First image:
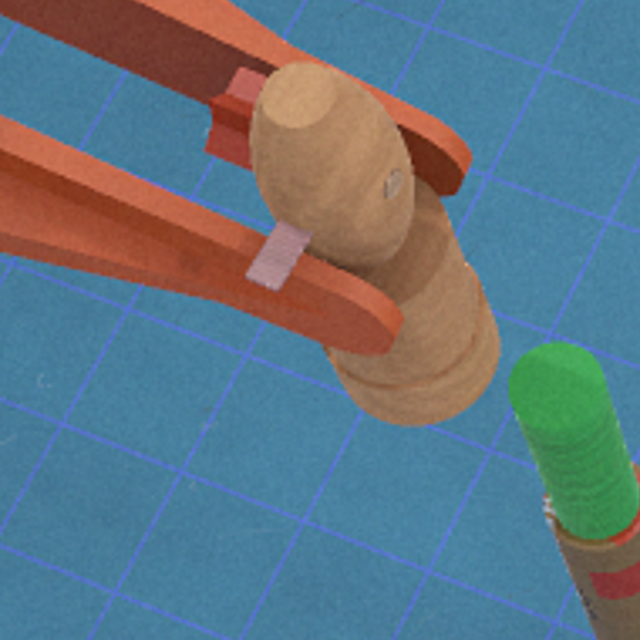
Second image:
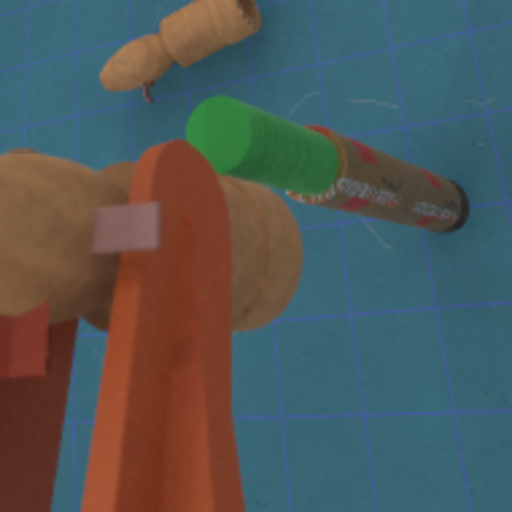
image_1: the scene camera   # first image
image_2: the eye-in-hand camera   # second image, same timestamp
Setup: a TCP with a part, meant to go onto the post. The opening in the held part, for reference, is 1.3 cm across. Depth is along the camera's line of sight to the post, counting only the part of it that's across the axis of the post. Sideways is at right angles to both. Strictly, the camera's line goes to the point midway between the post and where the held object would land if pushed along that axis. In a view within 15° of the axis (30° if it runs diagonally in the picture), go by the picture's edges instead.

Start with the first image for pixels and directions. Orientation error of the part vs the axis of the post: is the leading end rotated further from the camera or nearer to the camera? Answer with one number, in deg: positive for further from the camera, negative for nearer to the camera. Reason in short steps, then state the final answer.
Leading end at (419,352)
50 mm back along its center line: (325,151)
If it were straight, that would be at (325,151)
The difference has a component of 0.0 px nearer to the camera
At about 8.07 px/mm, that's 0.0 / 8.07 = 0.0 mm
Its back end leans asin(0.0 / 50) = 0° that way
Answer: 0
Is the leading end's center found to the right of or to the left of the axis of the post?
left
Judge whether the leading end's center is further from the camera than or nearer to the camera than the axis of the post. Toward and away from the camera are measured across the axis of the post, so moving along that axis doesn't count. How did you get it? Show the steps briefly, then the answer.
The first image: leading end at (419,352), post at (556,385)
The second image: leading end at (239,253), post at (217,134)
Let g be the gap along the axis, d the offset away from the first image's camera, and s the offset to the right in the first image
s ≈ -14.1 mm
In the first image it looks 9.6 mm out along the axis: 0.44 g + 0.9 d + 0.05 s = 9.6
In the second image it looks 15.5 mm across the axis (down is positive): 0.94 d - 0.33 s = 15.5
Solving: g = -0.2 mm, d = 11.5 mm
Answer: further
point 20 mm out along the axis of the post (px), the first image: (530,314)
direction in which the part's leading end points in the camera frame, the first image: [0.04, 0.35, 0.94]
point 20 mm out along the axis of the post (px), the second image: (149,112)
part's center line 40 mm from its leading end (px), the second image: (71,240)
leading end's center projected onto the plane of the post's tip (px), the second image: (240,253)
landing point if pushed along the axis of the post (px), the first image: (419,352)
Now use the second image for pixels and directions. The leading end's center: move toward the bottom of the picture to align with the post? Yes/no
no
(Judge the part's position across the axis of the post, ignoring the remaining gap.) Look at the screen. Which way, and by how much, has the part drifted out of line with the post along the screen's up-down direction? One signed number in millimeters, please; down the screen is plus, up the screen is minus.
+16.5 mm
